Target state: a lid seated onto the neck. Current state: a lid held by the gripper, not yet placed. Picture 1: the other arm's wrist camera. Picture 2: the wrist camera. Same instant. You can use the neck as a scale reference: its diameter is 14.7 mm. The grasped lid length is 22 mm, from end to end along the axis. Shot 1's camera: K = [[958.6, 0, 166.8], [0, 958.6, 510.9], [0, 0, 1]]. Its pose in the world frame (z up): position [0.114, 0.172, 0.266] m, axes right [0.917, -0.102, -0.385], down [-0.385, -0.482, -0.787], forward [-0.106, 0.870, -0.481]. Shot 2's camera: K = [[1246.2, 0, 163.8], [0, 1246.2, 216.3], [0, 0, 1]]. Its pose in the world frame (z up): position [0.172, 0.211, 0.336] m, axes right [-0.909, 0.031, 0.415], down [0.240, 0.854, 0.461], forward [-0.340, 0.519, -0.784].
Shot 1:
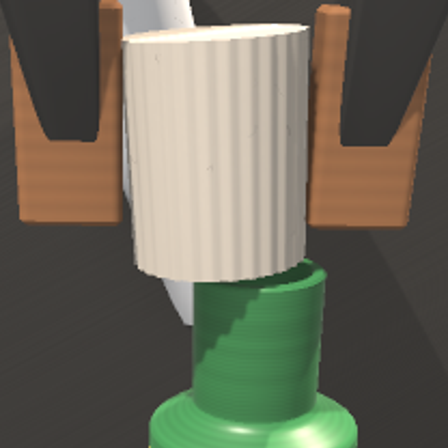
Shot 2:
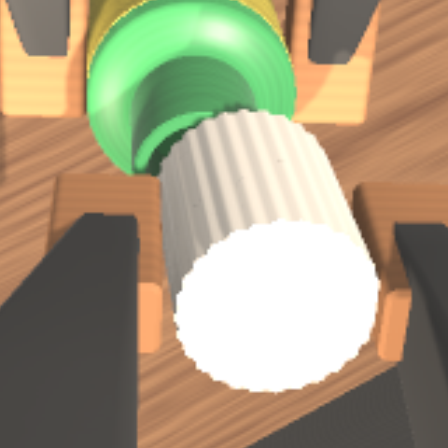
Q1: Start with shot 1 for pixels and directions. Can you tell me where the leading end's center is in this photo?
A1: (219, 256)

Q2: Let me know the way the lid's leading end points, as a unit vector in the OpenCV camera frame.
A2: [0.05, 0.86, 0.50]

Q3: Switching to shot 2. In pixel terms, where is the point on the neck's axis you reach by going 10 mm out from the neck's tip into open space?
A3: (208, 223)

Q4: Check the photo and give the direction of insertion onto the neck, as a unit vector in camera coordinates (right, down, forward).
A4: [-0.04, -0.50, 0.86]

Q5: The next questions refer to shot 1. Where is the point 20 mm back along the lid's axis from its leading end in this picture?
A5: (213, 59)

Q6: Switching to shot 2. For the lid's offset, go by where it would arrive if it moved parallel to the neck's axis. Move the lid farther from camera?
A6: No

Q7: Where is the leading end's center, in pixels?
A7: (243, 190)

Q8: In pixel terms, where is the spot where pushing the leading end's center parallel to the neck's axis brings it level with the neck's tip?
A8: (242, 185)

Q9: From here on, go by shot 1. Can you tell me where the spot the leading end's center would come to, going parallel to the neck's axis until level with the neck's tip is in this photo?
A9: (219, 267)

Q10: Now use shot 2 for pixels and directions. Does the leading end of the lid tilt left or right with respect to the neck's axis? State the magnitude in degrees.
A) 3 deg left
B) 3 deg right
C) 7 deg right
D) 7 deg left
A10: A

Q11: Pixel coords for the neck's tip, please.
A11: (201, 176)

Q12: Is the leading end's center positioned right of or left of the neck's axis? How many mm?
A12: right, 4.1 mm

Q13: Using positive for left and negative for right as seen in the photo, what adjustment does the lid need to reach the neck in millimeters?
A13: +4.1 mm

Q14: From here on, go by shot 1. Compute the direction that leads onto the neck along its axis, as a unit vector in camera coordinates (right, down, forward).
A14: [0.01, 0.86, 0.50]

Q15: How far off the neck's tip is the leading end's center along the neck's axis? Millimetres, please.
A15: 1.2 mm

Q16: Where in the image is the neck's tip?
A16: (259, 269)

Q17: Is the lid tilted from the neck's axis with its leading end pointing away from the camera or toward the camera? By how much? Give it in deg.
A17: 0 deg

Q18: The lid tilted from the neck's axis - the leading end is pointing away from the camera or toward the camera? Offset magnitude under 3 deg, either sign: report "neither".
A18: neither
